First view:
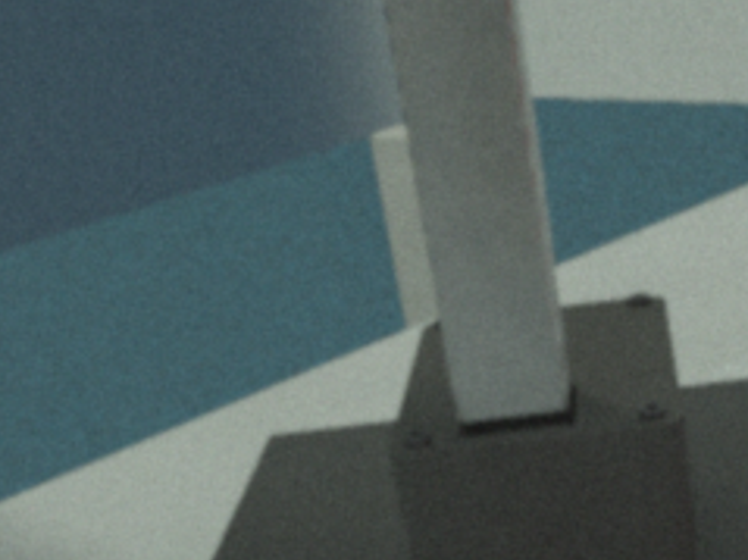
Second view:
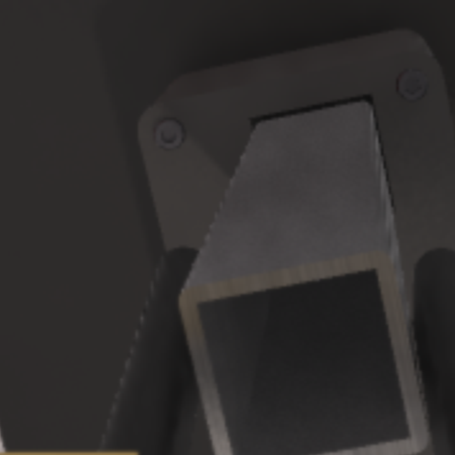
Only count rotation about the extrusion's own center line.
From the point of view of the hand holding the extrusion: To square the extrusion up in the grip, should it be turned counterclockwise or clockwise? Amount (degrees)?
12° clockwise
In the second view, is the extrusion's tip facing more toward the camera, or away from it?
Away
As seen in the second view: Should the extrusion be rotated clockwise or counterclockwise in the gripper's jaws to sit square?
Clockwise
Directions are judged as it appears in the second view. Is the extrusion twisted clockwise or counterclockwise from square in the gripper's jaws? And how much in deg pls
12° counterclockwise
